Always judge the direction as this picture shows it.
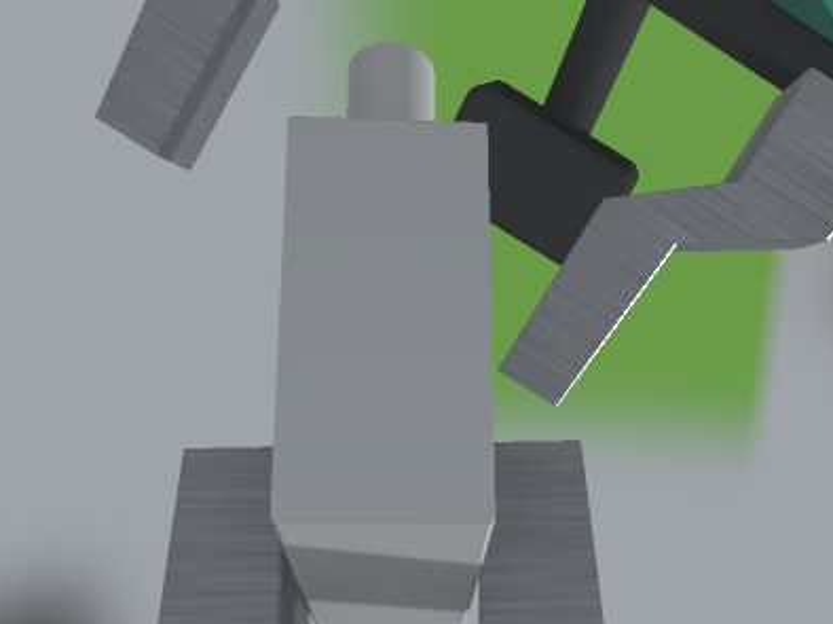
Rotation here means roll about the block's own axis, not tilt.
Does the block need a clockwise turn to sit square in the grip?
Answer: No
